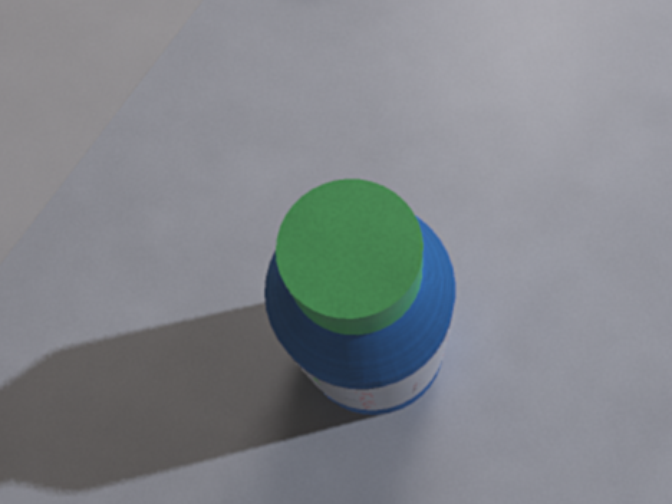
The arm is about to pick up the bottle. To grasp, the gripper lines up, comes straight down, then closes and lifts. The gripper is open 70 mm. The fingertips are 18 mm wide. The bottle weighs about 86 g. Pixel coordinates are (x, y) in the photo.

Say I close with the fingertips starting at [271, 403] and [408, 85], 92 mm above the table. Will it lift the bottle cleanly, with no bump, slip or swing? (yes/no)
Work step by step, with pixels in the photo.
Way in: clear.
The fingers overlap it by 3 mm from their tips.
Width at the pads: 27 mm
Once gripped, the pads press on it head-on.
Weight: about 86 g
Center of mass: [366, 314], 3 mm horizontally from the middle of where it's gripped
The pads can hold that.
Answer: yes
